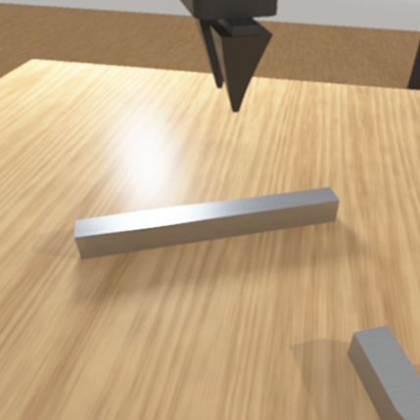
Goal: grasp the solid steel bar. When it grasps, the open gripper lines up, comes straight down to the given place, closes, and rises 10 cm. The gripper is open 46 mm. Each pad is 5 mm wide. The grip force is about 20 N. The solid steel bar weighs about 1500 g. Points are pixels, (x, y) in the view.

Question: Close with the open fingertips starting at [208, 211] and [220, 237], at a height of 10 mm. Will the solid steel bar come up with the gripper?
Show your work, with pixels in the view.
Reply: Way in: clear.
The fingers overlap it by 18 mm from their tips.
Width at the pads: 25 mm
Once gripped, the pads press on it head-on.
Weight: about 1500 g
Center of mass: [213, 220], 1 mm horizontally from the middle of where it's gripped
The pads can hold that.
Answer: Yes
